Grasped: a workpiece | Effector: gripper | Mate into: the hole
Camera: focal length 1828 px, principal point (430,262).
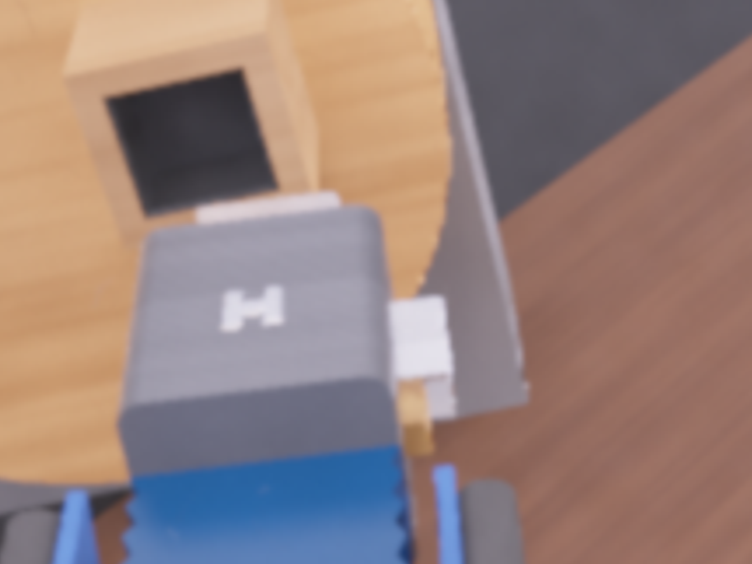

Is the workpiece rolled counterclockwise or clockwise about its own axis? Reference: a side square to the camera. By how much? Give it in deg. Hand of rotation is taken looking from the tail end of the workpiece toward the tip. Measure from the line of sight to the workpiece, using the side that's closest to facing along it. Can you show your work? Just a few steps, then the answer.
Across its tip, its midline runs from (213,261) to (341,246)
Square to the camera, that would run from (213,252) to (342,255)
So it's rolled about 10° counterclockwise
Answer: 10° counterclockwise
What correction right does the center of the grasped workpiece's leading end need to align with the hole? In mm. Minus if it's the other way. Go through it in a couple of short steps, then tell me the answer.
Tip at (277,254), hole at (192,144)
Gap along the axis ≈ 22.8 mm
Pushed straight in, it lands at (283,137)
Its miss has a component of 89.2 px right
Scale that way ≈ 9.85 px/mm
Offset = 89.2 / 9.85 = 9.1 mm
Answer: -9.1
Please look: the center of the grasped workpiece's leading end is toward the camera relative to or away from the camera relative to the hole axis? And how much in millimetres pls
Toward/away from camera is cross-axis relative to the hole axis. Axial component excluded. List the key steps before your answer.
Tip at (277,254), hole at (192,144)
Gap along the axis ≈ 22.8 mm
Pushed straight in, it lands at (283,137)
Its miss has a component of 16.0 px toward the camera
Scale that way ≈ 8.67 px/mm
Offset = 16.0 / 8.67 = 1.8 mm
Answer: 1.8 mm toward
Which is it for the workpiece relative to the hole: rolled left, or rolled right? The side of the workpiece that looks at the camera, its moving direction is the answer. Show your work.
Across its tip, its midline runs from (213,261) to (341,246)
Matched to the hole, that would run from (215,267) to (340,240)
So it's rolled about 6° right
Answer: right
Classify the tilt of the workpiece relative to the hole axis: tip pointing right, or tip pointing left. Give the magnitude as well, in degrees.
1° left
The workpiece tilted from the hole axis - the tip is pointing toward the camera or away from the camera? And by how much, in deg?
2° toward
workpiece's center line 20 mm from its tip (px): (274,387)
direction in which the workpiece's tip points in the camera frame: [-0.06, -0.55, 0.83]
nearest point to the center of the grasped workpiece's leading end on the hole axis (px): (176,262)
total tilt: 2°
